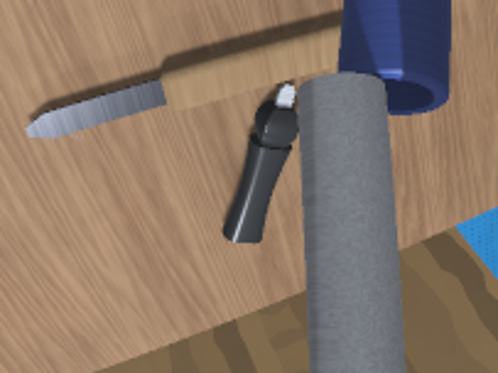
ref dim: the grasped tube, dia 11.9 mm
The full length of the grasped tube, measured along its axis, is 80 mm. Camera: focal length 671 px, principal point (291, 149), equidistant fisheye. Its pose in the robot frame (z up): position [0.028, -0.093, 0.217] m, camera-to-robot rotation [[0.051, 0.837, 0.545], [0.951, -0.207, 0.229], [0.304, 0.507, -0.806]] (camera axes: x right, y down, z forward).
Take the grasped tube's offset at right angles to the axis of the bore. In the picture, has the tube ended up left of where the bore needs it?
Yes
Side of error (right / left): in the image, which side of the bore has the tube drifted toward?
Left
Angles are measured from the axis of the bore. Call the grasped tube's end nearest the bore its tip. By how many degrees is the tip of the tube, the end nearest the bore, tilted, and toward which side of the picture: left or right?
9° to the left
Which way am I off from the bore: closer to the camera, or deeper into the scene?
Closer to the camera.
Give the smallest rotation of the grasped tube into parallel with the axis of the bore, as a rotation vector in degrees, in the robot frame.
[7, 1, -6]
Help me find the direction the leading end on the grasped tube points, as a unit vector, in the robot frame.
[-0.66, 0.22, -0.72]
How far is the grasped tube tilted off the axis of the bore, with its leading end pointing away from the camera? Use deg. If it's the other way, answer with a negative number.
-2
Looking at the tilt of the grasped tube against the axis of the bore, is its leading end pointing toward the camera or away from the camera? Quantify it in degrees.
toward, 2°
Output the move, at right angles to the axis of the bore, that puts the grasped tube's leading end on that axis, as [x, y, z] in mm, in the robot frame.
[4.3, 7.5, 0.1]
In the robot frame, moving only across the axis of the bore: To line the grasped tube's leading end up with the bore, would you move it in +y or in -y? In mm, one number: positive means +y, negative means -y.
7.5
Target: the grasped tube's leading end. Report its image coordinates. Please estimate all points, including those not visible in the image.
(341, 89)
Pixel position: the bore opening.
(392, 95)
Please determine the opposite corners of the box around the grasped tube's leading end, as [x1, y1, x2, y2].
[297, 72, 385, 104]
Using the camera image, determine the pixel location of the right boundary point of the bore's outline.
(434, 99)
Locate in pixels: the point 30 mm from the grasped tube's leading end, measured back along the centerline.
(354, 316)
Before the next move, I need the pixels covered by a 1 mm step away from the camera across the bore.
2.7
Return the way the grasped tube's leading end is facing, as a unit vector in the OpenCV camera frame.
[-0.04, -0.96, 0.27]
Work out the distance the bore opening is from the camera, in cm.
9.5 cm
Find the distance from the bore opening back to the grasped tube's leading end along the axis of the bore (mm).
1.7 mm
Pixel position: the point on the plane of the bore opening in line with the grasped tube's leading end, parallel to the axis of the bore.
(342, 77)
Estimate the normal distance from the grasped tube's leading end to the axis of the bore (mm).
8.6 mm
